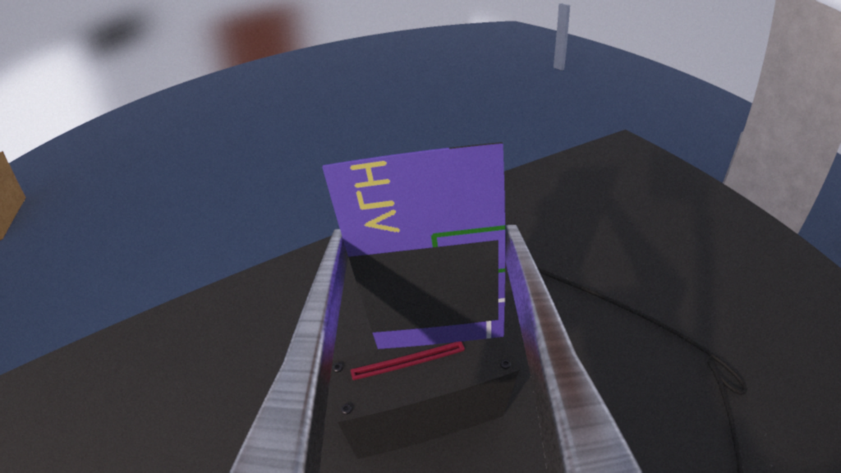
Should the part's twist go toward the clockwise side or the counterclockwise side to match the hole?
counterclockwise
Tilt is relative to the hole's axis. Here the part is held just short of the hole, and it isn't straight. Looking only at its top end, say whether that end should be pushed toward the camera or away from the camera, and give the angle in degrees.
Toward the camera, 5°
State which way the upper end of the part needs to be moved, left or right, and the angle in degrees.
Right, 6 degrees
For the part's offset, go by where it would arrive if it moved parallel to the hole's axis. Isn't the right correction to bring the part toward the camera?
No
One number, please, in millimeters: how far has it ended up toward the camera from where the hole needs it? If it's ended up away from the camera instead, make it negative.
+11.1 mm
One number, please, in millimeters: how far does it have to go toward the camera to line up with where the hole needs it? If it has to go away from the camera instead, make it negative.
-11.1 mm
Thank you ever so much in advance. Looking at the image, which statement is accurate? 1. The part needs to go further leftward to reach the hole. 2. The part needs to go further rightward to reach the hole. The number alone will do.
1
